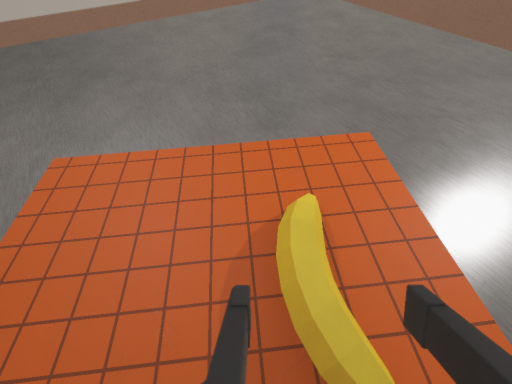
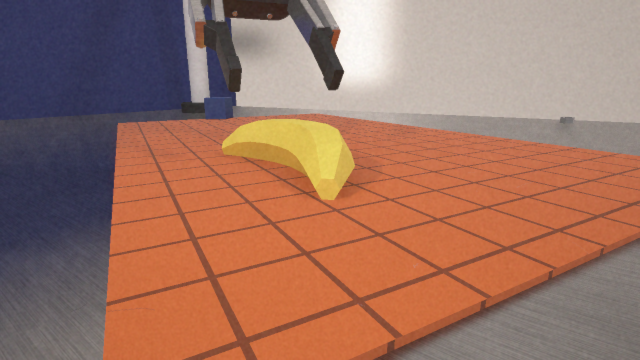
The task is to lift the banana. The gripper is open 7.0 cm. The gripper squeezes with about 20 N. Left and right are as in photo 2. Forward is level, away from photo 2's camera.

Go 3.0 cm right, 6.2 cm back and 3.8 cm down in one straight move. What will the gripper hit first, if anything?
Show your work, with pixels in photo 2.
Path of the gripper's tip: (288, 80) to (331, 144)
Height above the table: 5.9 cm to 2.1 cm
Nothing is in the way.
Answer: Nothing
